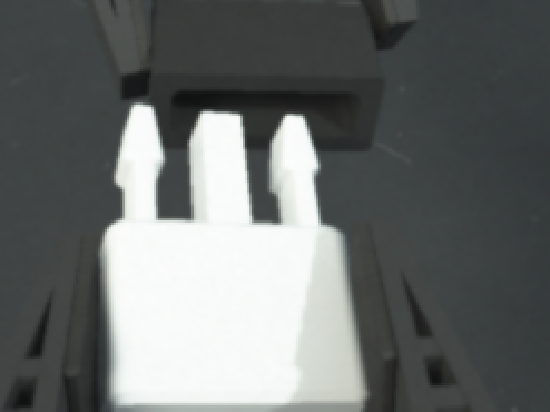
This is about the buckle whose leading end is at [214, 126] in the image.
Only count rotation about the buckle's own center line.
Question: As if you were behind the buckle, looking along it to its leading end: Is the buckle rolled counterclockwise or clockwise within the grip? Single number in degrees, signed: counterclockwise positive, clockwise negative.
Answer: -15
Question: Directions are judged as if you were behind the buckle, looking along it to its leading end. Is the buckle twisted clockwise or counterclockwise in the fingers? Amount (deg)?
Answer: clockwise, 15°
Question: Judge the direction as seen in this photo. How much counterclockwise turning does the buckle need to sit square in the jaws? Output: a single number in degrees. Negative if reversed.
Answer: 15
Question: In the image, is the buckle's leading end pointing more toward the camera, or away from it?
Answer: away
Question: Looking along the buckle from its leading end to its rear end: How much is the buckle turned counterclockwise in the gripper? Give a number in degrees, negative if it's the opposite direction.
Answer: 15
